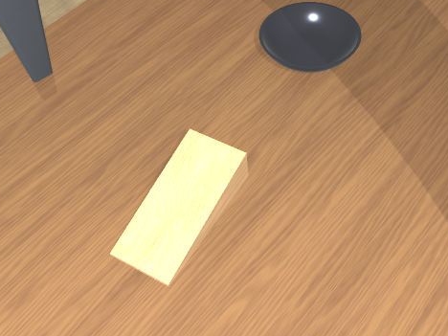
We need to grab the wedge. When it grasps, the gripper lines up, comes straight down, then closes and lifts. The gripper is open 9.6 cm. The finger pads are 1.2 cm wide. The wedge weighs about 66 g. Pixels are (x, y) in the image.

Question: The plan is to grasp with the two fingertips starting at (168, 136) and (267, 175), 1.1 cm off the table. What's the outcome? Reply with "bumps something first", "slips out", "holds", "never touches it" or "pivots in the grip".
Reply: holds
